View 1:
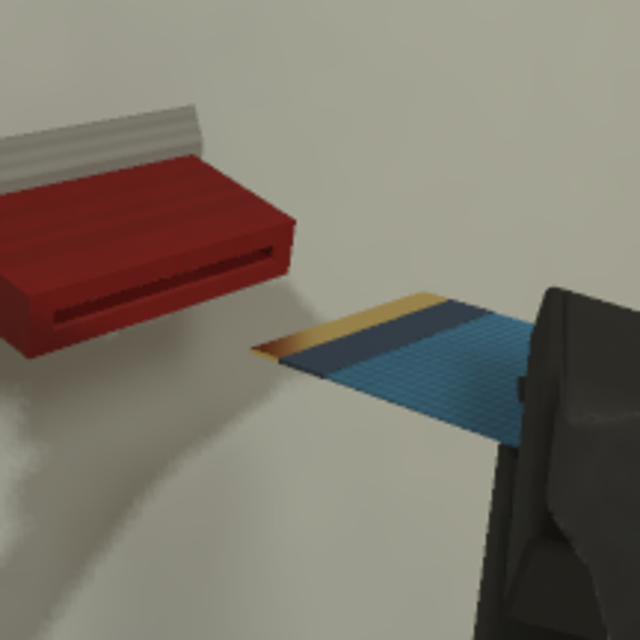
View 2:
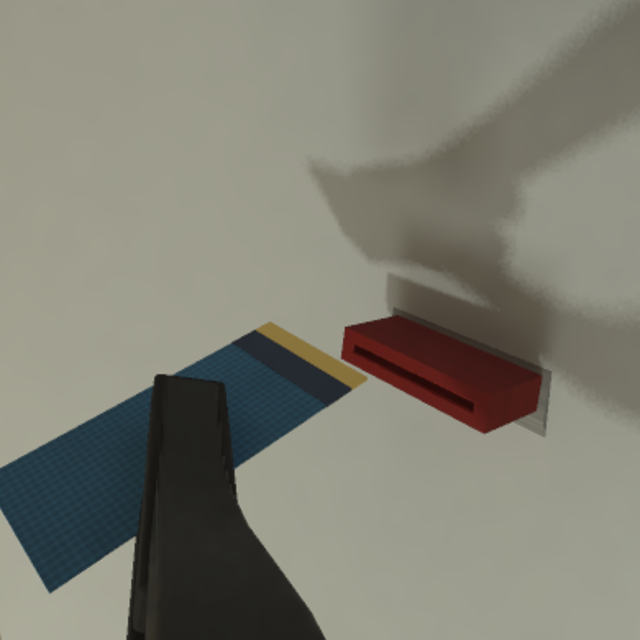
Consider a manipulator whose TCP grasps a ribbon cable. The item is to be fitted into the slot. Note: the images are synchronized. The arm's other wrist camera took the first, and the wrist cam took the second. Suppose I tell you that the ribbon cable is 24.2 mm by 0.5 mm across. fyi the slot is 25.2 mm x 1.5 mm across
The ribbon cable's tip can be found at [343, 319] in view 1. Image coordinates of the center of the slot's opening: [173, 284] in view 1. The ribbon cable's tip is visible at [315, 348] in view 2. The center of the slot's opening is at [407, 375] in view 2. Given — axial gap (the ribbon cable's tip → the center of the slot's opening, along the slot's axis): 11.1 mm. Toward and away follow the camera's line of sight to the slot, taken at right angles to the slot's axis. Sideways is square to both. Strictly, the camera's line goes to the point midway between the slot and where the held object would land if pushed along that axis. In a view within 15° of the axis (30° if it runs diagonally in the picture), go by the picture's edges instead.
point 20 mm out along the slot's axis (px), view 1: [316, 385]
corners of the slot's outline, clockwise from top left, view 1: [56, 313], [274, 247], [272, 259], [55, 327]
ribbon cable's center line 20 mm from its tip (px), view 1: [495, 368]
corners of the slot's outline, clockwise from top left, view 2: [353, 344], [473, 403], [471, 411], [352, 351]
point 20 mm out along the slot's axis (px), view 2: [330, 398]
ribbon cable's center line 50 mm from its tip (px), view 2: [71, 494]
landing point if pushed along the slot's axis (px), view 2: [355, 338]
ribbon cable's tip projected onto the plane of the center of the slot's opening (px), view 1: [269, 270]
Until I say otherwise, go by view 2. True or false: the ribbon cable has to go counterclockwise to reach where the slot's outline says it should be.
True.
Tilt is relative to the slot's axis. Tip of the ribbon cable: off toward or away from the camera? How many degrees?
Toward, 9°
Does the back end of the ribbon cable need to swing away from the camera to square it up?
No
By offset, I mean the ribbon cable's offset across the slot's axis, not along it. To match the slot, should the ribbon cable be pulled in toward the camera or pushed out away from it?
Pulled in
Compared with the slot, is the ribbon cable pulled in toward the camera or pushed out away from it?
Pushed out
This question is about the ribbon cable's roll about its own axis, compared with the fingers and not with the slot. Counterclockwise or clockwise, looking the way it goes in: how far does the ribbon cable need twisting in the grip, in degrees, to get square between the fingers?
clockwise, 5 degrees
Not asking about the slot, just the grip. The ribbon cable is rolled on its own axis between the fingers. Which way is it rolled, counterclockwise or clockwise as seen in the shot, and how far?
Counterclockwise, 5°
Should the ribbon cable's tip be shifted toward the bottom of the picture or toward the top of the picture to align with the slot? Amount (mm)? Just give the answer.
down, 8.6 mm
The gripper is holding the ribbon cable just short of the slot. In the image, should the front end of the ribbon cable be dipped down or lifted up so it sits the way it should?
down
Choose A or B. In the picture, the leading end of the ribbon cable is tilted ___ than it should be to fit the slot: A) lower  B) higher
B
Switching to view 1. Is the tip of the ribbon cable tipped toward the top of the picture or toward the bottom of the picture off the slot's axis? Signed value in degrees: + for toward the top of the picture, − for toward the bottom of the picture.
-12
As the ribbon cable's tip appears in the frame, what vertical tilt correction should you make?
Tip tilted up
